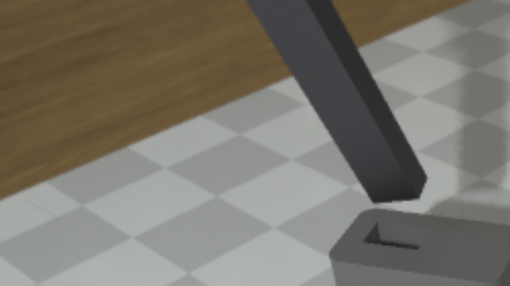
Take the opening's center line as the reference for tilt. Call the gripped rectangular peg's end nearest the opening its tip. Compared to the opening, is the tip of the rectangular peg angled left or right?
Right.
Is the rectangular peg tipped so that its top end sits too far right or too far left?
left
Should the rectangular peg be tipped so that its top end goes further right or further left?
right
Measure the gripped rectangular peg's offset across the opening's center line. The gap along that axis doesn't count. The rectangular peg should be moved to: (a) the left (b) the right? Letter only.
a
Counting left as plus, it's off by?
-2.7 mm
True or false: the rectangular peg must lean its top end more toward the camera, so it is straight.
False
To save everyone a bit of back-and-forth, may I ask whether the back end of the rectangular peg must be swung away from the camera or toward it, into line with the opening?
Away
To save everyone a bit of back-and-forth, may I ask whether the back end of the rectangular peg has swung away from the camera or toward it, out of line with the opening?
Toward
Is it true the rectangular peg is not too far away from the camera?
No
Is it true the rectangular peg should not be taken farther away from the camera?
Yes
